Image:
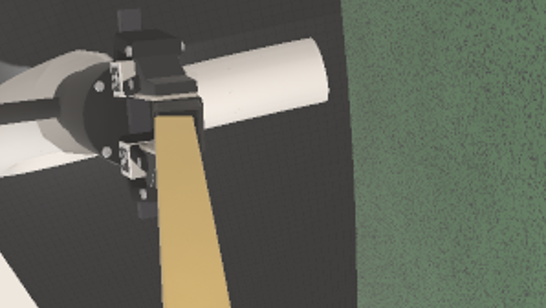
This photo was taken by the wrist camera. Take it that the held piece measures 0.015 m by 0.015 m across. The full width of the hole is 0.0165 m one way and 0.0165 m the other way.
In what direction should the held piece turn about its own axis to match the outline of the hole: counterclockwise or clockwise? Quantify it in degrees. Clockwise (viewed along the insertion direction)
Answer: Counterclockwise, 2.8 degrees
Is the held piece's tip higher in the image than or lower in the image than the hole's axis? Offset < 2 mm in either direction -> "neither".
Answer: neither
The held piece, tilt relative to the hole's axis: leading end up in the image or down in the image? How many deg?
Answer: Up, 10.7 degrees
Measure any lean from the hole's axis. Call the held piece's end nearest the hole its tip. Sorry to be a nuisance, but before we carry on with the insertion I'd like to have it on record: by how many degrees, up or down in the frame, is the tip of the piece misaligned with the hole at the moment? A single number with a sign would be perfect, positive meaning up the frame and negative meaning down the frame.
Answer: +10.7°
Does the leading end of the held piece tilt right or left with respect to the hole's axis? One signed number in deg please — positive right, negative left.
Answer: -1.0
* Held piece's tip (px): (173,133)
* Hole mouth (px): (180,130)
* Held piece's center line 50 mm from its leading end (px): (180,190)
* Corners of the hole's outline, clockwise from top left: (158,112), (199,109), (201,149), (161,151)
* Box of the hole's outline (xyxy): [158, 109, 201, 151]
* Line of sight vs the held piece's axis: 21.9 degrees
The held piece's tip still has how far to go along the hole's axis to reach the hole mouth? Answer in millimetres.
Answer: Hard to tell from nearly end-on: probably 0 to 11 mm. A look from the side would settle it.
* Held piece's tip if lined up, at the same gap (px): (180,133)
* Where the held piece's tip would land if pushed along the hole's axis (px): (173,131)
